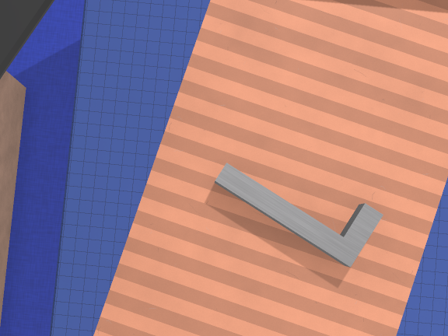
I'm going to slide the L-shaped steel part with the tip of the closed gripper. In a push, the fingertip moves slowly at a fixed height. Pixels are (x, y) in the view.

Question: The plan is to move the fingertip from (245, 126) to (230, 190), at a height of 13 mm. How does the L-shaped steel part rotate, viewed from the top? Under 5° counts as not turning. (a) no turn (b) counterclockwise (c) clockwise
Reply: b
